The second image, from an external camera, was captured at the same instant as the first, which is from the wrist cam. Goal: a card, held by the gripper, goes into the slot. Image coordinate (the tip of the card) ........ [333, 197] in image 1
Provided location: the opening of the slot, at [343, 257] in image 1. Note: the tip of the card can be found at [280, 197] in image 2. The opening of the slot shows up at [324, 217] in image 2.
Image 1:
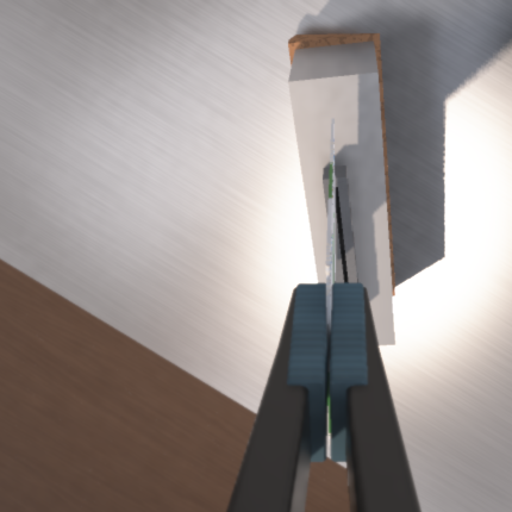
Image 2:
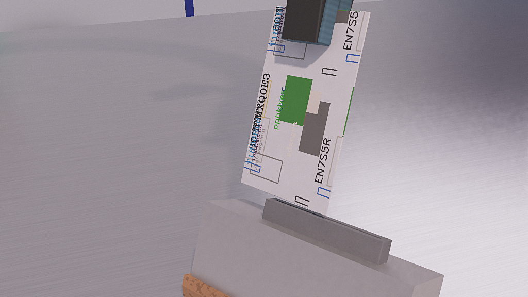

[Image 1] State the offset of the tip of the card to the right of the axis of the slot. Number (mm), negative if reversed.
-3.6
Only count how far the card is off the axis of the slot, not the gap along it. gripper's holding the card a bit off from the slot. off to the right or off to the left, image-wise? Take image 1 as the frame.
to the left
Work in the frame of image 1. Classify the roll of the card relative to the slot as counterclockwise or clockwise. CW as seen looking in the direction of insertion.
Clockwise
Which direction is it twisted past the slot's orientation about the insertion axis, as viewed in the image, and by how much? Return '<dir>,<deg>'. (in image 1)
clockwise,6
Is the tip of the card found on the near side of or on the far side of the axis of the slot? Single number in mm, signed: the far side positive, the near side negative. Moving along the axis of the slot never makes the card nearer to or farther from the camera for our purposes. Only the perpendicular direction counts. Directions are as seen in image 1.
-24.3
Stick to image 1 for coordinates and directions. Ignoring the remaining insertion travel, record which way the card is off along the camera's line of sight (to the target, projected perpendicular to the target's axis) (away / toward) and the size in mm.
Toward, 24.3 mm
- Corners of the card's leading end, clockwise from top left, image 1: [331, 122], [334, 122], [335, 263], [333, 263]
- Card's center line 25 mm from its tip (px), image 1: [332, 234]
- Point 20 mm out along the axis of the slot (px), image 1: [343, 288]
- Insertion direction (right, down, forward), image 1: [0.01, -0.60, 0.80]
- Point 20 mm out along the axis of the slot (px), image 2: [334, 172]
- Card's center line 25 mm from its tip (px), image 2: [291, 144]
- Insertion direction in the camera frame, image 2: [-0.20, 0.97, 0.11]
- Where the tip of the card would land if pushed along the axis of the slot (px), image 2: [279, 201]
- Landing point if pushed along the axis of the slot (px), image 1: [333, 195]
